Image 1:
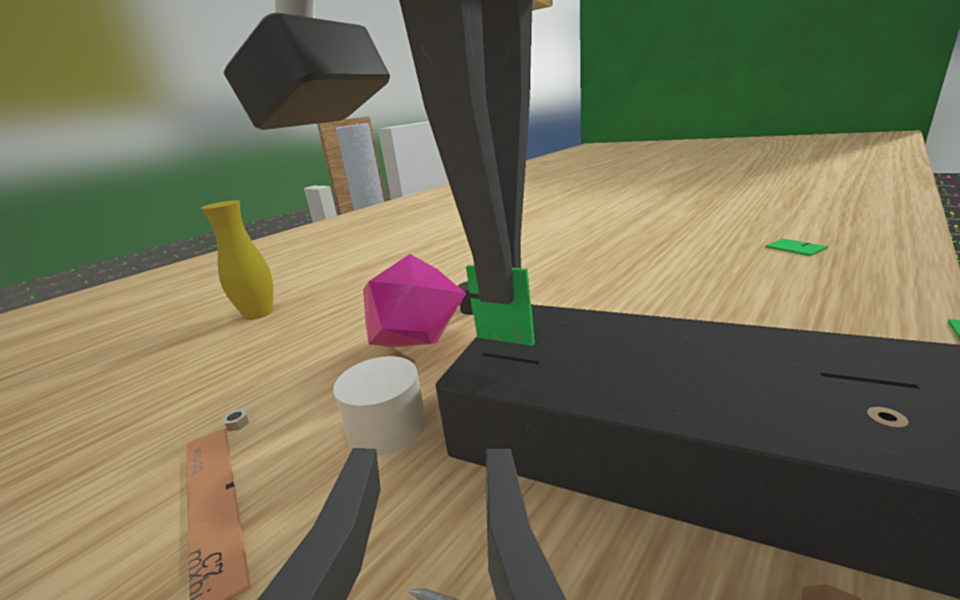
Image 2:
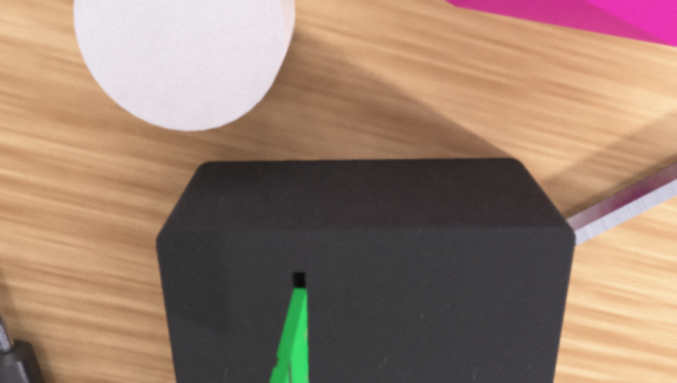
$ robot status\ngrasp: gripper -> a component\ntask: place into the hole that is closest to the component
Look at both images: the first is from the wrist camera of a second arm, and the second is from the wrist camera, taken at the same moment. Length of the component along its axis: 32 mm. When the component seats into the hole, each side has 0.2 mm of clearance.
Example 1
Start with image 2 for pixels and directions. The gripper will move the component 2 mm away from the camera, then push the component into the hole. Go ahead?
Not yet. Swing the component's back end 4.0 degrees right, pivoting on its leading end. Then make that move, and guide it straight in.
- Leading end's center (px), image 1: (505,340)
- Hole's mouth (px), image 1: (509,358)
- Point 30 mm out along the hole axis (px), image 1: (503,290)
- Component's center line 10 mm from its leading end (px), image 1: (502,318)
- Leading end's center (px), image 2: (301,344)
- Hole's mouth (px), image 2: (301,326)
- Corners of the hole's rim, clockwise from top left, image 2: (291,272), (305,272), (309,376), (297,377)
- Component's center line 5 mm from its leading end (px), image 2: (298,362)
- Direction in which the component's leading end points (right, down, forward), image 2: [0.07, -0.40, 0.91]
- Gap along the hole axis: 8 mm
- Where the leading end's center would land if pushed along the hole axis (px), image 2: (304,319)
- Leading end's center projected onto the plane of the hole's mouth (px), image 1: (506,356)

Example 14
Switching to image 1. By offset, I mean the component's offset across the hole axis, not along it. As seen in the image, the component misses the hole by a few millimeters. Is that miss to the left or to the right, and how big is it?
To the left, 1 mm

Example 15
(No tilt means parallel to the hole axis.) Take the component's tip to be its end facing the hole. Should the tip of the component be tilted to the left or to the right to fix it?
The tip should be tilted to the left.
